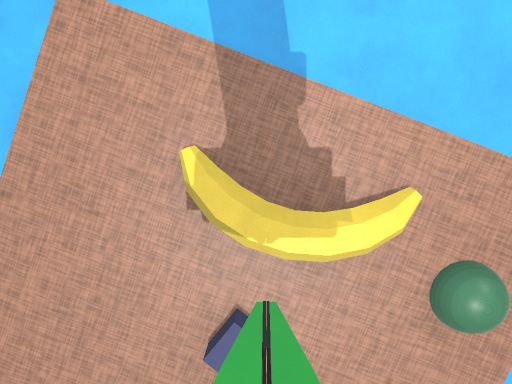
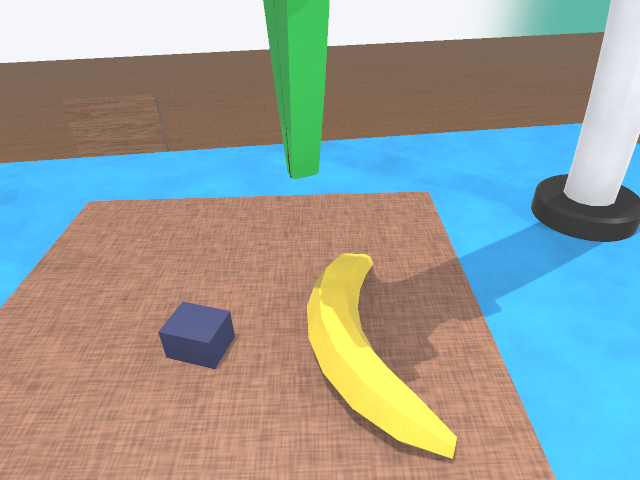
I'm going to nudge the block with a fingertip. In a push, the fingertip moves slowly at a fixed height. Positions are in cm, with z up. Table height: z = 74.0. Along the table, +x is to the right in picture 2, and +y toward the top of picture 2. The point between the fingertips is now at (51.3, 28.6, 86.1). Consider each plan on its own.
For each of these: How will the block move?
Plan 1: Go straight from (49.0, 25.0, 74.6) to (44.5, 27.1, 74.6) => It slides, and turns clockwise by about 20° (seen from above).
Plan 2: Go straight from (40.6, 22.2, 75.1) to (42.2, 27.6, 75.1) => It slides, and turns clockwise by about 30° (seen from above).
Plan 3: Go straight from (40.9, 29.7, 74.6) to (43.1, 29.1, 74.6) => It slides, and turns clockwise by about 20° (seen from above).
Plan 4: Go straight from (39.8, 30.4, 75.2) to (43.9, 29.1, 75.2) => It slides, and turns clockwise by about 35° (seen from above).
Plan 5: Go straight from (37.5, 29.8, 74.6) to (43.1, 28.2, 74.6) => It slides along with almost no turn.
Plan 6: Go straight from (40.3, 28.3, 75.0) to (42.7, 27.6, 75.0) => It slides, and turns counterclockwise by about 20° (seen from above).
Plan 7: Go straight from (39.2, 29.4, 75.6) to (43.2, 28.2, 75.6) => It slides along with almost no turn.
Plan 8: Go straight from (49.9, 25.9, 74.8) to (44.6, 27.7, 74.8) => It slides along with almost no turn.
